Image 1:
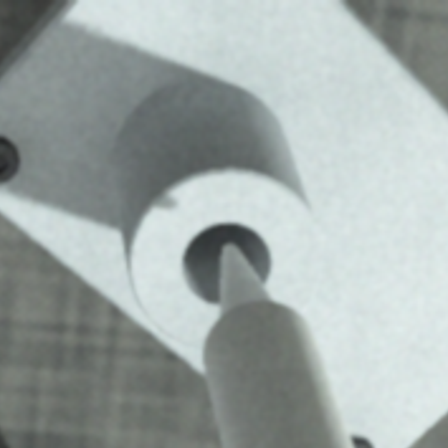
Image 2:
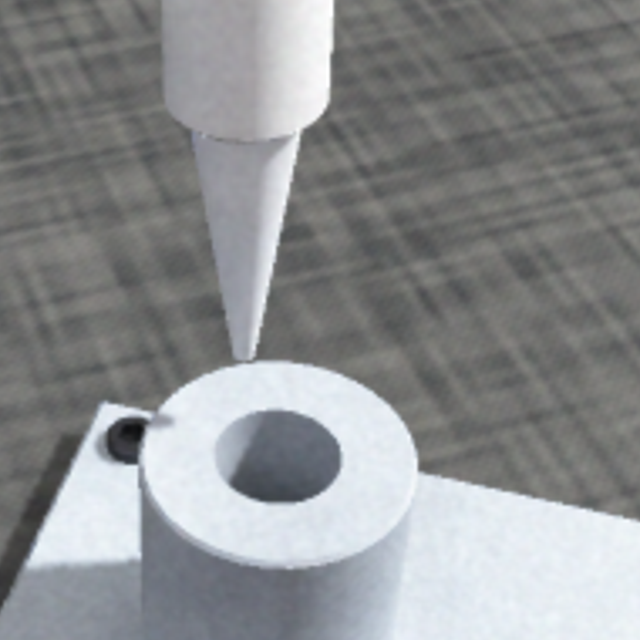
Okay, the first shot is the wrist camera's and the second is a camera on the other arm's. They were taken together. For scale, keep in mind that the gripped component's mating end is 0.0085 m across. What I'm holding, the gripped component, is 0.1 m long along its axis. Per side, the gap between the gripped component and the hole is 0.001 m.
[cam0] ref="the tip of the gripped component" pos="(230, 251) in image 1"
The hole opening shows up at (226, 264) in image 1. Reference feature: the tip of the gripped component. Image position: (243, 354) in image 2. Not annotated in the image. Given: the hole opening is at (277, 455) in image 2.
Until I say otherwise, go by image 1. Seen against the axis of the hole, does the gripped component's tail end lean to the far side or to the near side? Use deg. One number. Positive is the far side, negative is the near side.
-2
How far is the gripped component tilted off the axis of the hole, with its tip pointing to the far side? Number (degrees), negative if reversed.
+2
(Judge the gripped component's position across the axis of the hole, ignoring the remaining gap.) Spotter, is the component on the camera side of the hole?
Yes
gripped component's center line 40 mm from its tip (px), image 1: (282, 430)
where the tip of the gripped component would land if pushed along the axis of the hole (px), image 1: (222, 222)
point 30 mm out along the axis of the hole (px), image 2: (294, 160)
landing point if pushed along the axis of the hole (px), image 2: (241, 416)
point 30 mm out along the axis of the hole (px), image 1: (261, 399)
